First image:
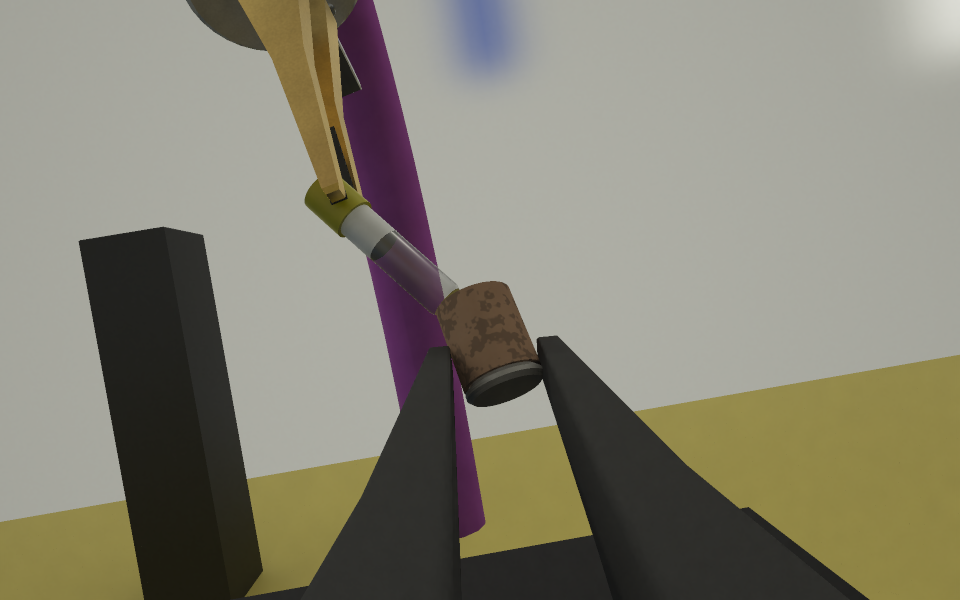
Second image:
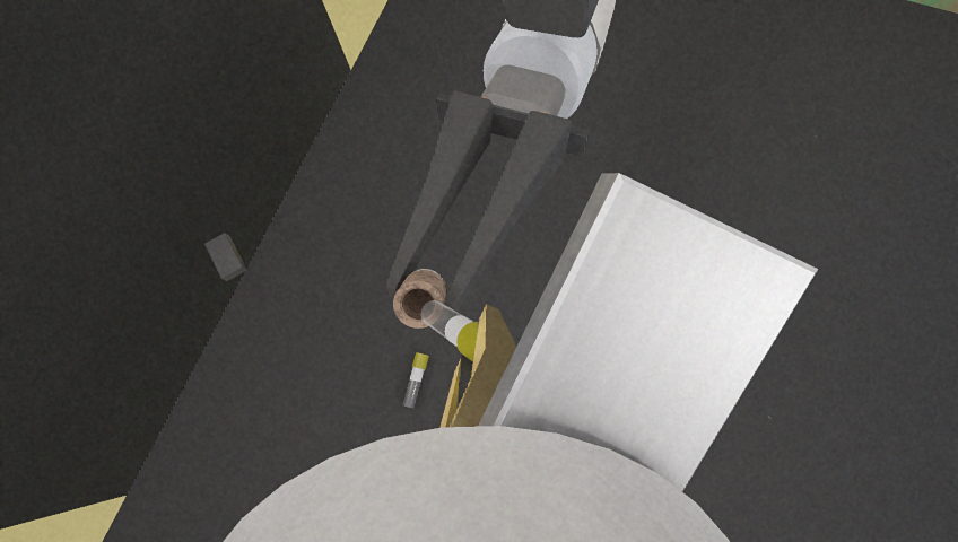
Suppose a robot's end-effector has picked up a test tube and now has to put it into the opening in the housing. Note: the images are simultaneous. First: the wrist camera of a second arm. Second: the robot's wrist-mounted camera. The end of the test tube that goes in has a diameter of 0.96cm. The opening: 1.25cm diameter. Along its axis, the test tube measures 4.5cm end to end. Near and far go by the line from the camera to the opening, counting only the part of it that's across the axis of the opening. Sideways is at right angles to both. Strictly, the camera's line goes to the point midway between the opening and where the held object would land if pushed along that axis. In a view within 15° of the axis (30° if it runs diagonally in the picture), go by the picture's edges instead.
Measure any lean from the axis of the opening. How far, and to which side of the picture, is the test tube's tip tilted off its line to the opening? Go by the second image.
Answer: 27° to the left

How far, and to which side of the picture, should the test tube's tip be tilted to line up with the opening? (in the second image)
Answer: 27° to the right
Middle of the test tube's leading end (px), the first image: (447,301)
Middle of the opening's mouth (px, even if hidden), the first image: (473,302)
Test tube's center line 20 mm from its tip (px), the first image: (389,250)
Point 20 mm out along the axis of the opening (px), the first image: (447,236)
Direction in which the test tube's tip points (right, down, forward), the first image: [0.74, 0.65, -0.19]
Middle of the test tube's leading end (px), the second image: (431,312)
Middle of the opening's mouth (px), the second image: (418,304)
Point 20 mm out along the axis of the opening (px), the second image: (410,321)
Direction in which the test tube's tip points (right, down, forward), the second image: [-0.52, -0.19, 0.84]
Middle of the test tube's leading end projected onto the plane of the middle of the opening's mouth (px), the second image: (432,310)
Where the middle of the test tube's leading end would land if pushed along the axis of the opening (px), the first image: (450,310)

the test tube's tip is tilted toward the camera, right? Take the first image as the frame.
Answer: no

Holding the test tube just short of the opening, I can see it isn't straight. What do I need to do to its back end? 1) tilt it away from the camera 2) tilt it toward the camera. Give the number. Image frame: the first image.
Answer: 1
